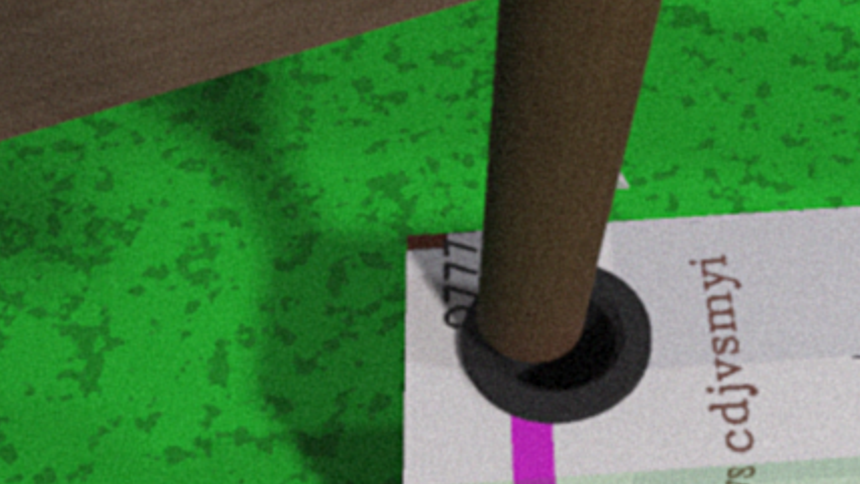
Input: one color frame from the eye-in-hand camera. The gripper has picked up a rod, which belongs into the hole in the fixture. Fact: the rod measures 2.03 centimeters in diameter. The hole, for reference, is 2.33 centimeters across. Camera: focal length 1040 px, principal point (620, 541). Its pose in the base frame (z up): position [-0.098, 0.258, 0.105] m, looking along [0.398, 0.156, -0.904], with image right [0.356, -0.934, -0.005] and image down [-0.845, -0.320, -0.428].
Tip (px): (530, 315)
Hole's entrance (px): (556, 334)
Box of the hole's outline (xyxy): [496, 287, 616, 385]
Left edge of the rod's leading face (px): (476, 316)
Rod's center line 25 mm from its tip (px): (543, 231)
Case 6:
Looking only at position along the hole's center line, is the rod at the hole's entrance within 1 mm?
No
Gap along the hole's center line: 6.1 mm
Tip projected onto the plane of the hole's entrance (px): (532, 335)
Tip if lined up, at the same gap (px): (554, 315)
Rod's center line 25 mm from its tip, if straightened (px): (517, 222)
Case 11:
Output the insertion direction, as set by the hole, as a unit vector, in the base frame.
[0.00, 0.00, -1.00]
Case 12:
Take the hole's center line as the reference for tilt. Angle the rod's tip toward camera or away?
toward
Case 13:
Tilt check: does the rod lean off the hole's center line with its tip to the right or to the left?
Left
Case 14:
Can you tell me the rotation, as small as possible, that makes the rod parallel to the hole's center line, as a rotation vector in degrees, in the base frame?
[-11, 0, 0]
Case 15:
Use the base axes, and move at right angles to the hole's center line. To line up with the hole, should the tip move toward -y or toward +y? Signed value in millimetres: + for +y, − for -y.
-4.2
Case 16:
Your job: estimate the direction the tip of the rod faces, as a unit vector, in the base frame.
[0.00, 0.18, -0.98]
